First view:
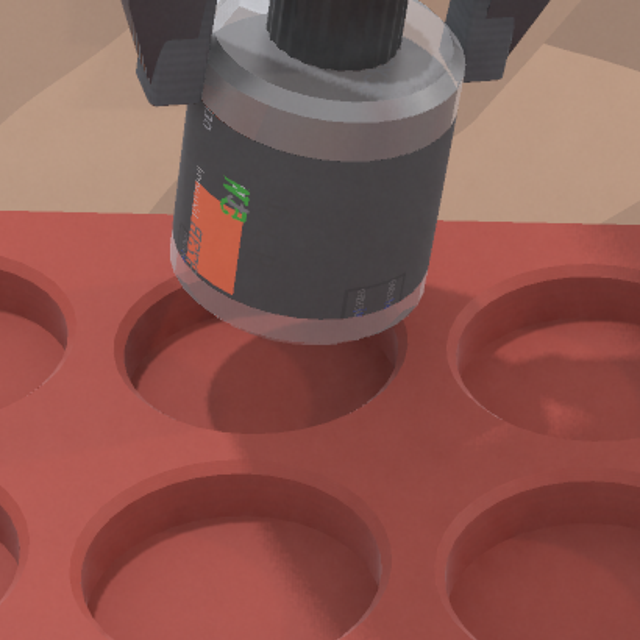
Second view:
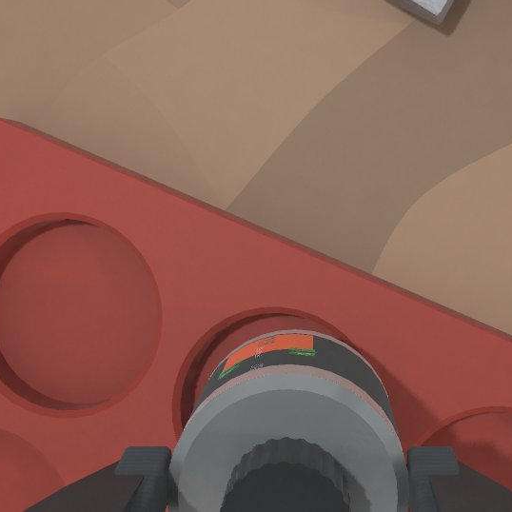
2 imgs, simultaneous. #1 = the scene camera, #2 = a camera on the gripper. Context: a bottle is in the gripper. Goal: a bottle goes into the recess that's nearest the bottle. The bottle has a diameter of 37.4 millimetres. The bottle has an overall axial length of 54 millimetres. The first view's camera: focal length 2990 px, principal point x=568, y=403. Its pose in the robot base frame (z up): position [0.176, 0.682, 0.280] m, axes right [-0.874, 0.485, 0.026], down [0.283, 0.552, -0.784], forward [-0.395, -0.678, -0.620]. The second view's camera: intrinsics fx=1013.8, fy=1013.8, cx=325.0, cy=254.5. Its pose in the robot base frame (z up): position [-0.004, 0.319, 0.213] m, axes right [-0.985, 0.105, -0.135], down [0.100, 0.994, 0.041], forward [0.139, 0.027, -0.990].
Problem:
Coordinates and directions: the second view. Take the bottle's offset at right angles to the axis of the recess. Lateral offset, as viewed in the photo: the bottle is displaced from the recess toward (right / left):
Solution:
Right

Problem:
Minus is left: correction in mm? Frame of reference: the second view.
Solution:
-5.9 mm

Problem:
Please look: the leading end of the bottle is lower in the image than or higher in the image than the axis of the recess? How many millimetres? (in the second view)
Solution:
0.2 mm higher

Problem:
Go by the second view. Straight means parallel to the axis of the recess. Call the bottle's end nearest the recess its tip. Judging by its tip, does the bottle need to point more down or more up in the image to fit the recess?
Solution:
down

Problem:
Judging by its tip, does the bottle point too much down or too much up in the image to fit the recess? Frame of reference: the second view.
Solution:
up

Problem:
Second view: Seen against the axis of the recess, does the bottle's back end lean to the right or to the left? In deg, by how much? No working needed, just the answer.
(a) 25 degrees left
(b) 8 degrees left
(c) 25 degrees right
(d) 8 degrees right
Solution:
d

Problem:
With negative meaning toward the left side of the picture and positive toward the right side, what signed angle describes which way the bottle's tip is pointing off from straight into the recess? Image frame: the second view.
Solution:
-8°
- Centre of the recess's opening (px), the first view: x=261, y=342
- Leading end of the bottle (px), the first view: x=296, y=274
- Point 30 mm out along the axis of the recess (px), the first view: x=253, y=173
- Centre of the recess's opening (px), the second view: x=274, y=412
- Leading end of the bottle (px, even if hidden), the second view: x=294, y=423
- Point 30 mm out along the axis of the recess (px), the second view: x=243, y=446
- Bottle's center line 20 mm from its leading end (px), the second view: x=291, y=454
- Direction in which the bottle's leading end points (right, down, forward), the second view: [0.00, -0.10, 0.99]
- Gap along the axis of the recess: 10.7 mm
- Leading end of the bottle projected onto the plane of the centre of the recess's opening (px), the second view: x=303, y=412
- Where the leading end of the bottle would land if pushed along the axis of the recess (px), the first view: x=299, y=332

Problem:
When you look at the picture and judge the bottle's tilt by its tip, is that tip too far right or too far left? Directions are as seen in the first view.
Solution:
The tip is too far left.

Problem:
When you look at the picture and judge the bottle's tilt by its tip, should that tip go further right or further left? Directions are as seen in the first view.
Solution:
The tip should go further right.
